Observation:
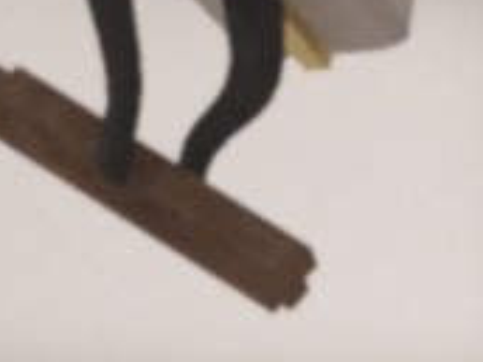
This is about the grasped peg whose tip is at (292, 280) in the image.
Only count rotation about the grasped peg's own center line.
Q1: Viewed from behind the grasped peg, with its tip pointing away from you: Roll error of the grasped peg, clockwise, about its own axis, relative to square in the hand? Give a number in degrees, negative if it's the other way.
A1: -16.3
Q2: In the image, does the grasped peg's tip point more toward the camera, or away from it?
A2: toward
